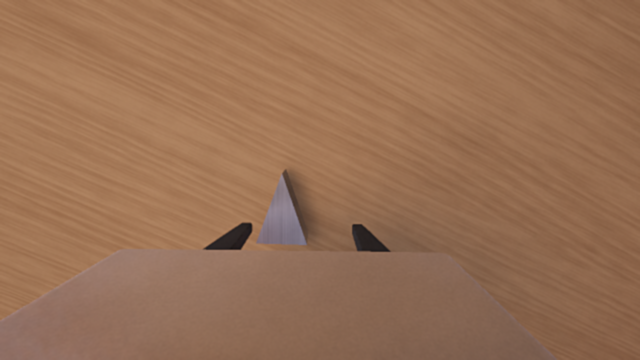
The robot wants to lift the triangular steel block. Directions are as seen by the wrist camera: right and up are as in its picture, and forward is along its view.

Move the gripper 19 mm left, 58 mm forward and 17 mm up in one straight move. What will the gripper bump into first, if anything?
The table

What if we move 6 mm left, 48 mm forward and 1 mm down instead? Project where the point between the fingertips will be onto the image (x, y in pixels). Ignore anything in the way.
(298, 218)

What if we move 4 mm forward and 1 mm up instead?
(302, 225)

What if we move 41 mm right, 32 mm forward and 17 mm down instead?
(360, 243)

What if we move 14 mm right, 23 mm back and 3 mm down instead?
(326, 241)

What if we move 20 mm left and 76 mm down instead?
(270, 350)

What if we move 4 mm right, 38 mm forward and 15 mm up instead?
(310, 199)

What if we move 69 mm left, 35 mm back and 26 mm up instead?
(156, 187)
